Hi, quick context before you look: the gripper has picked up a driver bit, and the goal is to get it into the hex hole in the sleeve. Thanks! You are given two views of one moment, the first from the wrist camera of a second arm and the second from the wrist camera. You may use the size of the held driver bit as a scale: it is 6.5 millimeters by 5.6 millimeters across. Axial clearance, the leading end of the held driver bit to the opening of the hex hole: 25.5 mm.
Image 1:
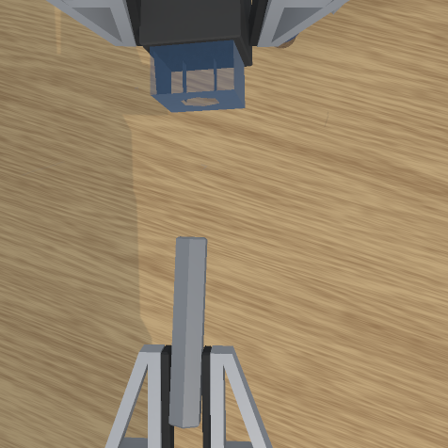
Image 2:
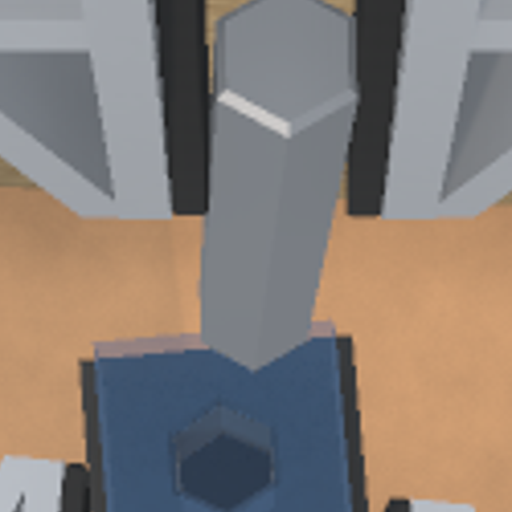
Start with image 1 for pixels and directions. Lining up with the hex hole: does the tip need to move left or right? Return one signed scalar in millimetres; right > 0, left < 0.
1.9

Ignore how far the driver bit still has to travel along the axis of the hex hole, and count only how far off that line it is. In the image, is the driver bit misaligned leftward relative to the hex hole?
Yes

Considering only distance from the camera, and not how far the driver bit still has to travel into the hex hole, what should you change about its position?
Move it closer to the camera

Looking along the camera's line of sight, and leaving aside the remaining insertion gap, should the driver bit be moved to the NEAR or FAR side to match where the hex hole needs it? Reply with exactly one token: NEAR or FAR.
NEAR

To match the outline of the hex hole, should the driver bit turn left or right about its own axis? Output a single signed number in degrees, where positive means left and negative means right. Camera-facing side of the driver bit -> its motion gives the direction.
4

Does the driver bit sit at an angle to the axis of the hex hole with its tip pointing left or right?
Right
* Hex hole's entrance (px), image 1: [200, 102]
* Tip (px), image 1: [191, 236]
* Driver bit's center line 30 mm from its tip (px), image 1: [185, 397]
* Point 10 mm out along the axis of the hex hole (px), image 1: [201, 154]
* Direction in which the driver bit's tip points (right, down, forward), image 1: [0.04, -1.00, 0.05]
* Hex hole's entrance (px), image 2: [224, 456]
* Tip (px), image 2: [253, 313]
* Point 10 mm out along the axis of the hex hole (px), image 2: [220, 416]
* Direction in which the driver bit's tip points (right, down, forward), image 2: [0.00, 0.09, 1.00]
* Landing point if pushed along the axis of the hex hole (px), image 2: [258, 431]
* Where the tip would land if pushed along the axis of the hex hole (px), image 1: [190, 104]
